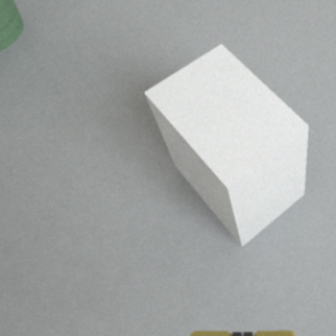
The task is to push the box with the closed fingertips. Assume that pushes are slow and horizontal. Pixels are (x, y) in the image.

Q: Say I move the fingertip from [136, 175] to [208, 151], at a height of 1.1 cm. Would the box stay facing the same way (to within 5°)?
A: No
